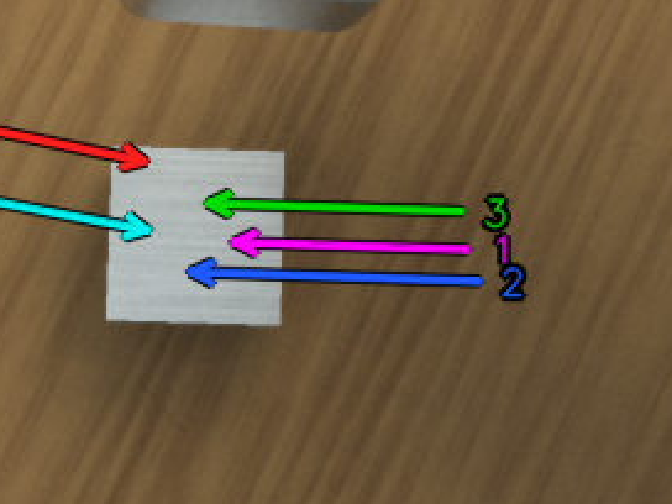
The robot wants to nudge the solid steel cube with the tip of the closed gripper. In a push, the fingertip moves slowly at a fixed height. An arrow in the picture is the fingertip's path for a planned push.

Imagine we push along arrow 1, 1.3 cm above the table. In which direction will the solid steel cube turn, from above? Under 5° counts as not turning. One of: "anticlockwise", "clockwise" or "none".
none
